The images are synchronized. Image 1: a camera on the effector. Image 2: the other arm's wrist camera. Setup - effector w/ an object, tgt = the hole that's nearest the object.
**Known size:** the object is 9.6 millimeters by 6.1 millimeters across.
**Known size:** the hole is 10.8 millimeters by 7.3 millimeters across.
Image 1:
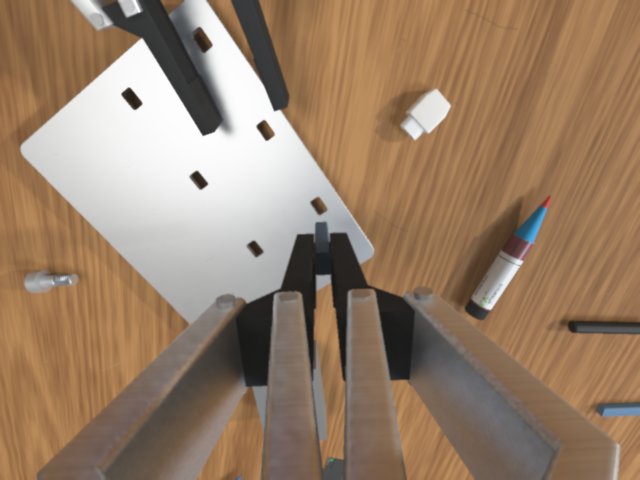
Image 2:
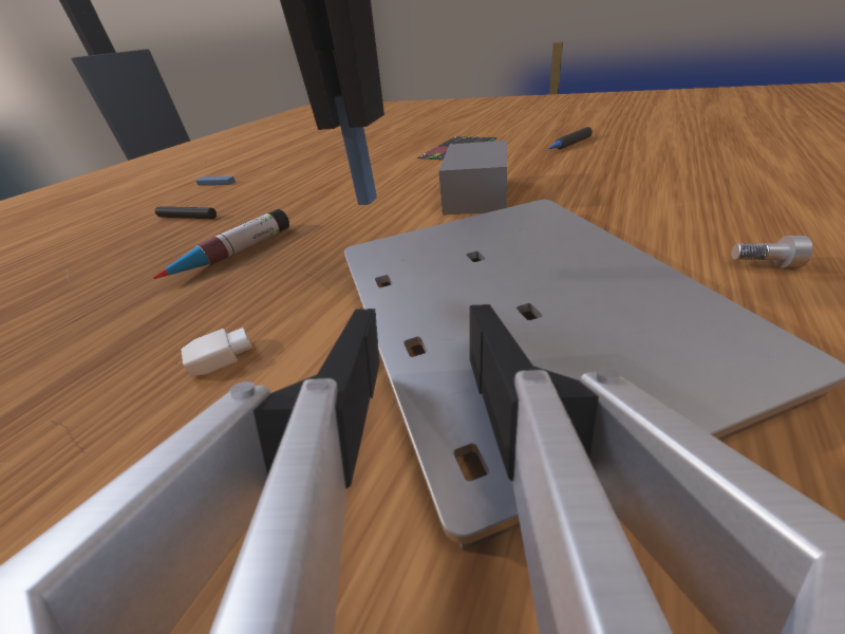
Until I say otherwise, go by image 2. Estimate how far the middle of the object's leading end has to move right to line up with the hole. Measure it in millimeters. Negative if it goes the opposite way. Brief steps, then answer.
Tip at [367, 200], hole at [383, 281]
Gap along the axis ≈ 40.3 mm
Pushed straight in, it lands at [383, 277]
Its miss has a component of 0.7 px right
Scale that way ≈ 1.99 px/mm
Offset = 0.7 / 1.99 = 0.4 mm
=> -0.4
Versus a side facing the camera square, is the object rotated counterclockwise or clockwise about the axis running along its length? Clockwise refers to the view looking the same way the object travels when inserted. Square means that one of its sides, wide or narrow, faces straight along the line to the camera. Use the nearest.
Clockwise
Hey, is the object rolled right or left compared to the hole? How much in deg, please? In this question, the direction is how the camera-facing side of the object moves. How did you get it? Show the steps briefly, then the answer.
Across its tip, its midline runs from [361, 200] to [373, 200]
Matched to the hole, that would run from [360, 202] to [374, 199]
So it's rolled about 32° left
=> Left, 32°
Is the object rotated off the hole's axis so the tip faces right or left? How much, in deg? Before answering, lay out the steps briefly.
Tip at [367, 200]
20 mm back along its center line: [357, 153]
If it were straight, that would be at [357, 153]
The difference has a component of 0.0 px left
At about 2.44 px/mm, that's 0.0 / 2.44 = 0.0 mm
Its rear end leans asin(0.0 / 20) = 0° that way
=> 0°
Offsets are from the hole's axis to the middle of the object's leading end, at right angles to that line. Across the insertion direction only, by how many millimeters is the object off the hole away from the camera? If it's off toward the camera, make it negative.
+3.1 mm
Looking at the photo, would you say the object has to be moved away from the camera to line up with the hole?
No
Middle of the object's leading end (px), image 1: [321, 230]
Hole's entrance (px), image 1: [318, 206]
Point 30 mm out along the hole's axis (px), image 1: [319, 219]
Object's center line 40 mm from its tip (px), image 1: [323, 262]
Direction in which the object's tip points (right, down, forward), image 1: [-0.03, -0.35, 0.94]
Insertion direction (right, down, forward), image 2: [0.11, 0.79, 0.61]
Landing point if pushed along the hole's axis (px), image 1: [320, 210]
